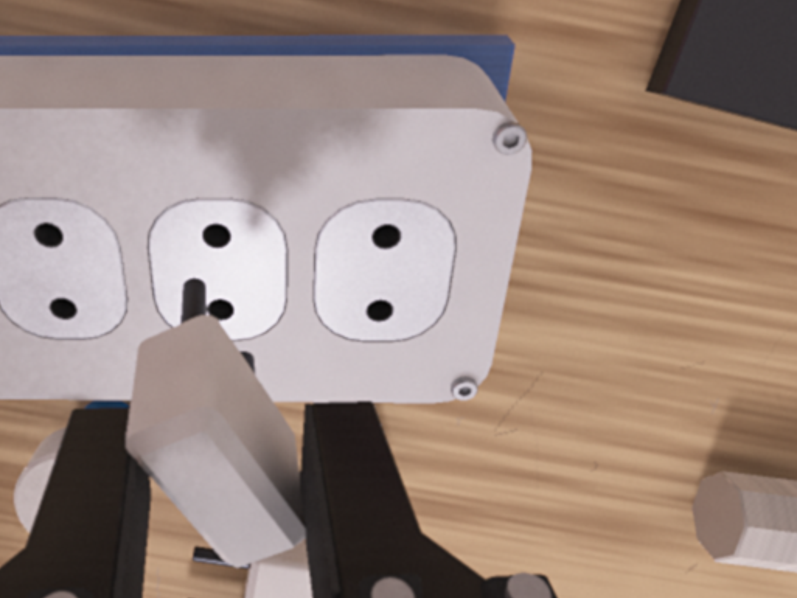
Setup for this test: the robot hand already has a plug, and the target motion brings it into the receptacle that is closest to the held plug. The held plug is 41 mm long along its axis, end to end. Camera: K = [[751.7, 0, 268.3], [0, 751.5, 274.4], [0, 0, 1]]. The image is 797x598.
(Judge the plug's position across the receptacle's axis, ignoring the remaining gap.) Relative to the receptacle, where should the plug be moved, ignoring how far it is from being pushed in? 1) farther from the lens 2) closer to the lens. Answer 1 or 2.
1
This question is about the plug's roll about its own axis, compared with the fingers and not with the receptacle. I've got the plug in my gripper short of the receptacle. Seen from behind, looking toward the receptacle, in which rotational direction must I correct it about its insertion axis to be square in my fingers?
Clockwise
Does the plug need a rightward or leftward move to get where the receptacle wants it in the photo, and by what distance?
Leftward, 1.5 mm
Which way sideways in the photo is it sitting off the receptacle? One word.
right
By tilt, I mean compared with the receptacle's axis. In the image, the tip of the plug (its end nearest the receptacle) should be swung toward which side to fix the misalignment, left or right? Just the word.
right
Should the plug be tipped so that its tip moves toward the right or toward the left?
Its tip should move toward the right.
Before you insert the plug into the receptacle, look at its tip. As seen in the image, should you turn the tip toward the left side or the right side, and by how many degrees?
The right side, 4.8 degrees
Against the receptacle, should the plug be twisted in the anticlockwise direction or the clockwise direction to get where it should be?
clockwise
